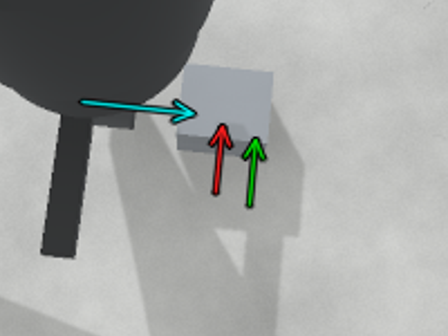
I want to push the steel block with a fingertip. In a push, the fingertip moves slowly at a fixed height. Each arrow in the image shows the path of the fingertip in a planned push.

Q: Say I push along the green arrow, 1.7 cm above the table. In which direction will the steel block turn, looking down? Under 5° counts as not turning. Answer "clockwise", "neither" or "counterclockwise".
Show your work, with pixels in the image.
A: The push goes from (249, 205) to (255, 139).
In the image, it goes mostly up.
The center of mass is at (224, 112).
The push's line passes right of the center of mass.
Pushing up, right of the center of mass, turns it counterclockwise.
Answer: counterclockwise
